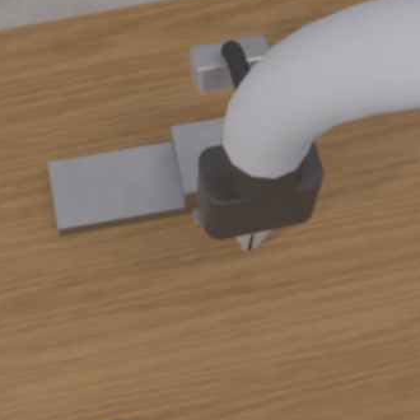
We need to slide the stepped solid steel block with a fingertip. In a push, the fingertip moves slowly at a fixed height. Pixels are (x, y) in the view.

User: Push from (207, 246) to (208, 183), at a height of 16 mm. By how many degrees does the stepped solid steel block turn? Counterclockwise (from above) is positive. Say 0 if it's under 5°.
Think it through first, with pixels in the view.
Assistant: In the view, it goes mostly up.
The center of mass is at (166, 176).
The push's line passes right of the center of mass.
Pushing up, right of the center of mass, turns it counterclockwise.
Answer: 13
